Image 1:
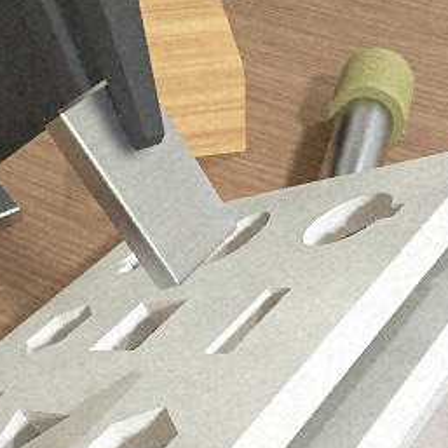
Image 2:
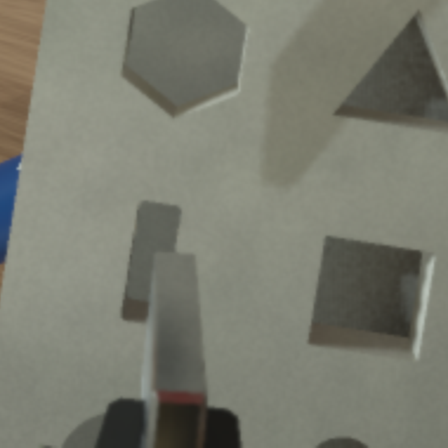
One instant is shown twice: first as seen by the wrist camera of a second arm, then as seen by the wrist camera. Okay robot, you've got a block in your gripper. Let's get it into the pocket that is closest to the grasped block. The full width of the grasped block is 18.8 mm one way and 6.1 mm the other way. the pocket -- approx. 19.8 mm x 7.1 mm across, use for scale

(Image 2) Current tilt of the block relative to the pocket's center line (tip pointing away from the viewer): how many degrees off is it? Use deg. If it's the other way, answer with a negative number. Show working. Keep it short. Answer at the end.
If it were straight, the block would be seen about 29° from end-on
It's seen about 28° from end-on
Its tail end leans 29 - 28 = 1° toward the viewer, so its tip points away from the viewer
Final answer: 1
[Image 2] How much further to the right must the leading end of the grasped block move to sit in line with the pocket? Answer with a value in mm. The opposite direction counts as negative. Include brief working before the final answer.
Tip at (169, 314), pocket at (151, 263)
Gap along the axis ≈ 13.3 mm
Pushed straight in, it lands at (174, 270)
Its miss has a component of 24.5 px to the right
Scale that way ≈ 6.23 px/mm
Offset = 24.5 / 6.23 = 3.9 mm
Final answer: -3.9
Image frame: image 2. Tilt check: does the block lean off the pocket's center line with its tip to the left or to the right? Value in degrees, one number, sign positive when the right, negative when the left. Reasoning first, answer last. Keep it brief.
Tip at (169, 314)
20 mm back along its center line: (170, 401)
If it were straight, that would be at (157, 402)
The difference has a component of 12.5 px to the right
At about 8.21 px/mm, that's 12.5 / 8.21 = 1.5 mm
Its tail end leans asin(1.5 / 20) = 4° that way, so its tip points to the left
Final answer: -4
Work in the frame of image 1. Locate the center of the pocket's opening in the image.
(248, 319)
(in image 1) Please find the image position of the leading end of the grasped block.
(200, 259)
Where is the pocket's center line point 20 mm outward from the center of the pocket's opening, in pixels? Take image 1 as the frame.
(194, 226)
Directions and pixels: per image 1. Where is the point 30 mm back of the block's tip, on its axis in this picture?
(101, 111)
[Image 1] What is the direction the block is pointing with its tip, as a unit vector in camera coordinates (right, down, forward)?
[0.52, 0.78, 0.35]
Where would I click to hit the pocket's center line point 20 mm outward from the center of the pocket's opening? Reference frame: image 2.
(137, 332)
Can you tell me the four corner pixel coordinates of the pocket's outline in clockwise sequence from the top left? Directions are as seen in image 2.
(139, 199), (182, 206), (163, 327), (119, 320)
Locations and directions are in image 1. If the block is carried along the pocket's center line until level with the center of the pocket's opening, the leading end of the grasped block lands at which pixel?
(236, 319)
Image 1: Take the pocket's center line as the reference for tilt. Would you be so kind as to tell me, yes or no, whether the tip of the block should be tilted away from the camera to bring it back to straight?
Yes
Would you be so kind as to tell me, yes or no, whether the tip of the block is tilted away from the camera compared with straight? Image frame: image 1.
No
